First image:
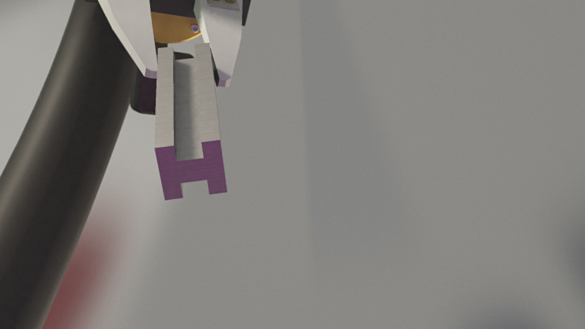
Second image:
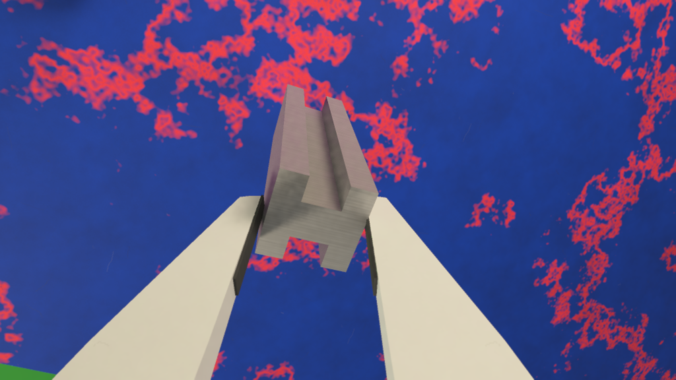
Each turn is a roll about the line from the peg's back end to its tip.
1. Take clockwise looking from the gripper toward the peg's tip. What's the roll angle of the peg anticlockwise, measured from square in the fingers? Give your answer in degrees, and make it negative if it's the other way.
-18

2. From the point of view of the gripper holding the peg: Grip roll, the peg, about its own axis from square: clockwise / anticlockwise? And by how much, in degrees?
Clockwise, 18°
